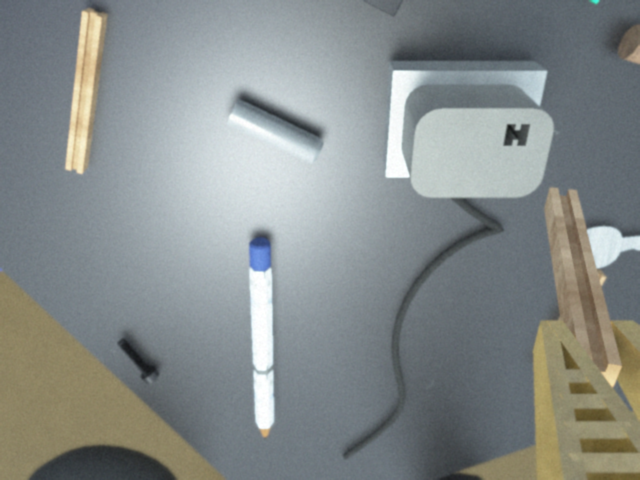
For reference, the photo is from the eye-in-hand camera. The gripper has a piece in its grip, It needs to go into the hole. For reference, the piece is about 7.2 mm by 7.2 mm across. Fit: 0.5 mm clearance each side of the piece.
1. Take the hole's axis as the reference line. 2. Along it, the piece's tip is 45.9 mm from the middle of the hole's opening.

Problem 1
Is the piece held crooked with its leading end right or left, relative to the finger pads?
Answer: right

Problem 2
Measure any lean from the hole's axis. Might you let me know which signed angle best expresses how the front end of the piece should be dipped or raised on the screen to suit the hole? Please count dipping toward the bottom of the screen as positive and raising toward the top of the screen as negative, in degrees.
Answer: +2.2°

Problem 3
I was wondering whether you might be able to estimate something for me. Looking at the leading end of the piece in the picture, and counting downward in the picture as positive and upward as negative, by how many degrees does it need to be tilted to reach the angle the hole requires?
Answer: +2.2°

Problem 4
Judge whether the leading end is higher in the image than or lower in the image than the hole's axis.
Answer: lower

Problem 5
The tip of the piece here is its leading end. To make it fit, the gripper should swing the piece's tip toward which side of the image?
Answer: Left

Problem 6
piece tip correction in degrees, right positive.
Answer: -14.5

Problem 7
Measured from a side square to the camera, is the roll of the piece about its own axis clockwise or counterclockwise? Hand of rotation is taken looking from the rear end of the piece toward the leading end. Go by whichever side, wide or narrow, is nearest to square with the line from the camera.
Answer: clockwise

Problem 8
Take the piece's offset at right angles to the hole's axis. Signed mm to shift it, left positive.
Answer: -0.9 mm

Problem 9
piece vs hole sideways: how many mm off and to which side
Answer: 0.9 mm, left
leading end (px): (560, 199)
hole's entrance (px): (516, 135)
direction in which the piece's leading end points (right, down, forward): [0.25, -0.54, 0.80]
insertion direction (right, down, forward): [0.00, -0.52, 0.85]
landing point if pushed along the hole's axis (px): (513, 140)
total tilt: 14.7 degrees
